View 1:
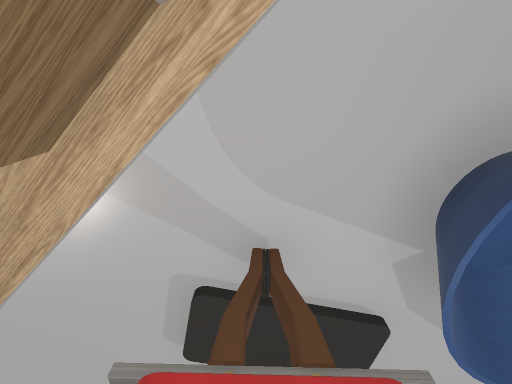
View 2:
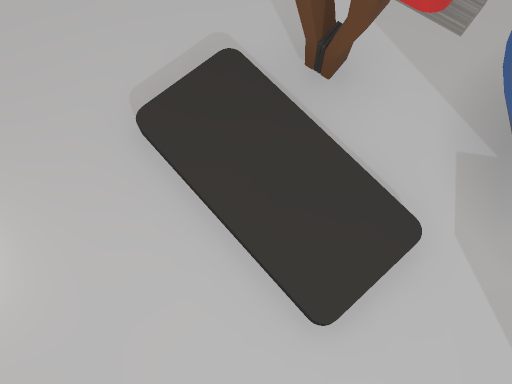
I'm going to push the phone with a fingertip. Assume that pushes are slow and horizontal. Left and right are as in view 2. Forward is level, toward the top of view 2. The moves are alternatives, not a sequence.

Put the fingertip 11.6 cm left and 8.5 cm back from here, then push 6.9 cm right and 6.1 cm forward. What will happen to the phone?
It slides, and turns clockwise by about 40° (seen from above).

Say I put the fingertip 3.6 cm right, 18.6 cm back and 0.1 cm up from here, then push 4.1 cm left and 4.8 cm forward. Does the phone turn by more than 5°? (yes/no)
no

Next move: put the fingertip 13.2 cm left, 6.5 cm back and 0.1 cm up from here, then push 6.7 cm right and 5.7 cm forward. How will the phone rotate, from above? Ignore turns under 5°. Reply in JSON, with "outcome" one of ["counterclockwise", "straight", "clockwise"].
{"outcome": "clockwise"}

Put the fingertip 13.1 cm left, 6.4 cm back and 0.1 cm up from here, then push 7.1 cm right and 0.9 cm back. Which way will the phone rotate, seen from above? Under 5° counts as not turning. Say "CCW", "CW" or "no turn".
CW

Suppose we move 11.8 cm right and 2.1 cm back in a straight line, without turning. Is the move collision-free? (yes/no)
no

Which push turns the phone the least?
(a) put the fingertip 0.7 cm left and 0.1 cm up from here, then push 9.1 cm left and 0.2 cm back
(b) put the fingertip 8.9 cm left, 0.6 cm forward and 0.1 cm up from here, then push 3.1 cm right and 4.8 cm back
(b)
